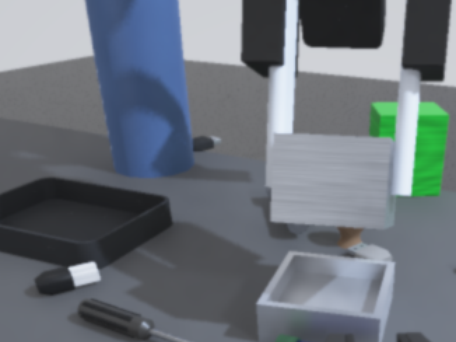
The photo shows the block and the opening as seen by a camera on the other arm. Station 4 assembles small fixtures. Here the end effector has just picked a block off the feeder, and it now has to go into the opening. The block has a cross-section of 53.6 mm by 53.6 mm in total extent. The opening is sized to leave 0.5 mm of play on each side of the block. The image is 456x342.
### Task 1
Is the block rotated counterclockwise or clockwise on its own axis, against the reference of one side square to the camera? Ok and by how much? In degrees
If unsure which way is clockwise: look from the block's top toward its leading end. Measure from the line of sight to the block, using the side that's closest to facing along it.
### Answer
Clockwise, 10 degrees
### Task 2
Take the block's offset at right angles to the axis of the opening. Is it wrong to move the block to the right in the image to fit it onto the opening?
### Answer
Yes
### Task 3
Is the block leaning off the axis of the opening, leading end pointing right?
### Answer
No
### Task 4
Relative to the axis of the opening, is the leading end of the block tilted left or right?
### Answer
Left
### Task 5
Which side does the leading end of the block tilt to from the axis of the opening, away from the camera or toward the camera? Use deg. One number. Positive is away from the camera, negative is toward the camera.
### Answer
-20
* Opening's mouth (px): (330, 281)
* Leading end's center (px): (336, 223)
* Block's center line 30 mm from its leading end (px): (340, 162)
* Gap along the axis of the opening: 32.9 mm
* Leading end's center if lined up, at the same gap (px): (331, 224)
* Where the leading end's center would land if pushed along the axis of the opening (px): (335, 281)
